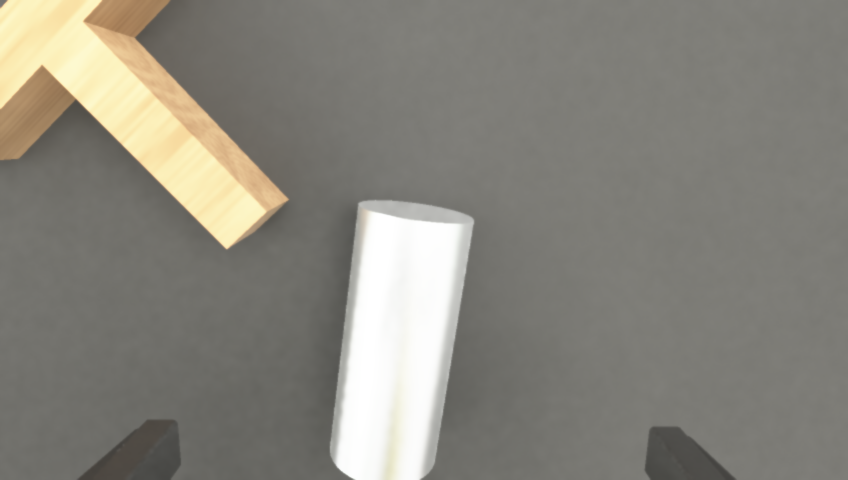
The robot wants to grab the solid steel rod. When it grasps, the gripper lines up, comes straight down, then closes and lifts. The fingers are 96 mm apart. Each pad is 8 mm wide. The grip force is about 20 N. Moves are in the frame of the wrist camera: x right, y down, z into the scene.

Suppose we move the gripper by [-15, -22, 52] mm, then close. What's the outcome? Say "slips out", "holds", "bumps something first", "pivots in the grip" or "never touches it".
holds

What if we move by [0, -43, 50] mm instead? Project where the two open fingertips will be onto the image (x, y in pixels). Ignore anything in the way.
[257, 236] and [576, 242]
